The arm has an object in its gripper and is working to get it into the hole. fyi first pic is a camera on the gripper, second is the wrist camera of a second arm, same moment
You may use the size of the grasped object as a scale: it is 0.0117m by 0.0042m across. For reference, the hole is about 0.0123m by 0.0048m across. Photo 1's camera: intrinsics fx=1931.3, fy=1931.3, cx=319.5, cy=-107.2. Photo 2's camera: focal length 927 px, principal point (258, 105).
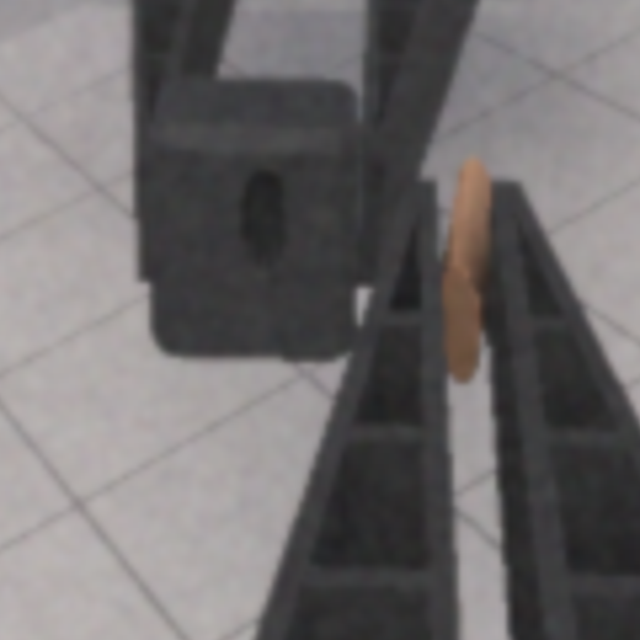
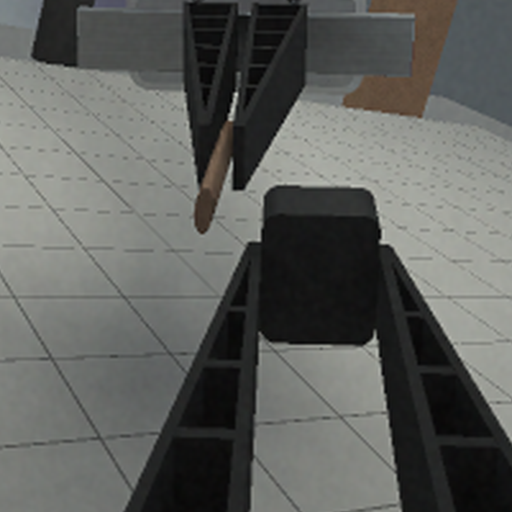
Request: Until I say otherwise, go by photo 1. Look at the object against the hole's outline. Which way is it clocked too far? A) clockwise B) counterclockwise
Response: B
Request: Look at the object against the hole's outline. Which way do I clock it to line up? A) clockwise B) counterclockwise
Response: A
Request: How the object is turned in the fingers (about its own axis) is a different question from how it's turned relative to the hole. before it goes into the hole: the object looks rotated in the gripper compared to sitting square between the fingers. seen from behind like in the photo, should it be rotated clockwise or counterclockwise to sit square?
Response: clockwise
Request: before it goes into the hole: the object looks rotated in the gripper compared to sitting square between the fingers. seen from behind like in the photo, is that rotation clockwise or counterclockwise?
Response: counterclockwise
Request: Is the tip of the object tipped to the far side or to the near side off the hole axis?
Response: far side
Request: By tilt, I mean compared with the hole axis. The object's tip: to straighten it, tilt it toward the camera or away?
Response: Toward, by 7°.
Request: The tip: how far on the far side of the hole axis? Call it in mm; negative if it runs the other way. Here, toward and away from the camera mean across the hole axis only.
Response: -2.7
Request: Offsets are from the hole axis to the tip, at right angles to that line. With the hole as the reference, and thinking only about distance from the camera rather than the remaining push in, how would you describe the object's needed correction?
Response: Further from the camera
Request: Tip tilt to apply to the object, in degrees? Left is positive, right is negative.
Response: +5°
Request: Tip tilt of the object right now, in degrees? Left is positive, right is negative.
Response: -5°
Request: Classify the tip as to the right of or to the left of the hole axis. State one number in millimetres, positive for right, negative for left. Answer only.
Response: 22.8
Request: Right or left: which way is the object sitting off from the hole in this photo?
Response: right
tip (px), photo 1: (476, 209)
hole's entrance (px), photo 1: (264, 221)
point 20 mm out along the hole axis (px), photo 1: (251, 312)
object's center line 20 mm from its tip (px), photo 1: (466, 275)
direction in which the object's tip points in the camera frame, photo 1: [0.13, -0.16, 0.98]
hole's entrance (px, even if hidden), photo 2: (311, 227)
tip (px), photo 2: (203, 211)
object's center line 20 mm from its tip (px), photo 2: (219, 166)
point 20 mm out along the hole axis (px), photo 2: (309, 189)
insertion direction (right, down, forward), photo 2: [-0.03, 0.31, -0.95]
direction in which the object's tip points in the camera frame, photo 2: [-0.13, 0.42, -0.90]
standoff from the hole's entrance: 0.9 mm
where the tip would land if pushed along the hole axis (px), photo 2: (203, 213)
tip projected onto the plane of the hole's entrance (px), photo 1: (476, 205)
